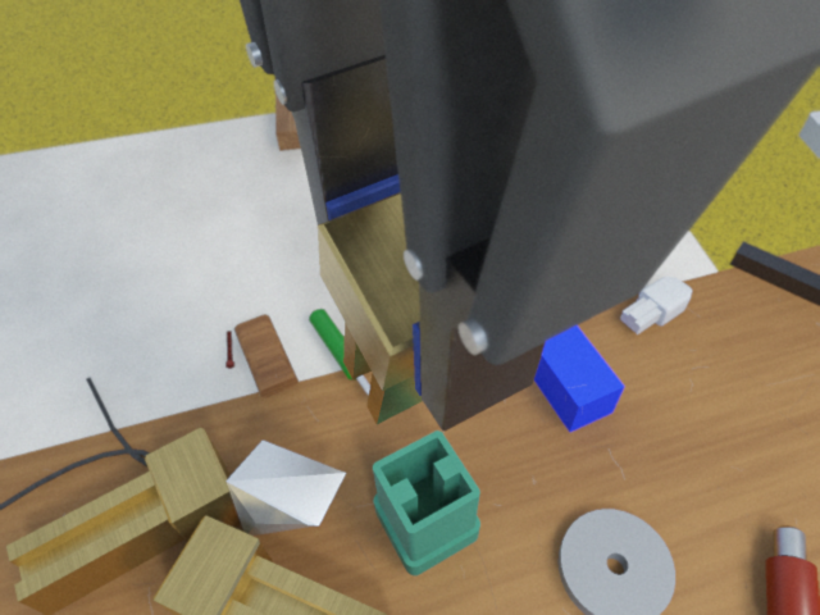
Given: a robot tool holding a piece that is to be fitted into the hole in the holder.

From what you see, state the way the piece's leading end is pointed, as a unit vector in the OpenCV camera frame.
[-0.10, 0.41, 0.91]
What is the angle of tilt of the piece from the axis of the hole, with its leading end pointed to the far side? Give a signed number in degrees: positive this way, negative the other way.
14
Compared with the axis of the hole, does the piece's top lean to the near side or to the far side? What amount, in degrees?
14° to the near side
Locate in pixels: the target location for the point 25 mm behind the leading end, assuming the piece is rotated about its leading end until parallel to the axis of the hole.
[387, 330]
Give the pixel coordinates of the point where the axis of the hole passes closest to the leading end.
[424, 416]
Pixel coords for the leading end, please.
[391, 377]
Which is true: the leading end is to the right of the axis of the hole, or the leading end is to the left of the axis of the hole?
left
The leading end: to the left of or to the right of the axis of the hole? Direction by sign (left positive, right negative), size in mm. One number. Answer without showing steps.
9
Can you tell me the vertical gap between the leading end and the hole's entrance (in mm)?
47
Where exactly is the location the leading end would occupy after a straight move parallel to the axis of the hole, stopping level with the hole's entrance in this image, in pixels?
[398, 444]
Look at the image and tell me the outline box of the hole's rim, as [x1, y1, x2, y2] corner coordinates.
[382, 440, 469, 521]
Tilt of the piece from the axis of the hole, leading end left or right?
left
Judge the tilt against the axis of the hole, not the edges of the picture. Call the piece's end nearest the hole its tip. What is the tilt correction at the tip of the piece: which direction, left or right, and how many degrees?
Right, 7°
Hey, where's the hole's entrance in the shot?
[425, 479]
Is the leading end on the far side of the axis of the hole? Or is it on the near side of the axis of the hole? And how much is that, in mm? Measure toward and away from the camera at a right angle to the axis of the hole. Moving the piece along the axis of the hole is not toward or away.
14 mm to the far side
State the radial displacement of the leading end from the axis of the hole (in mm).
17
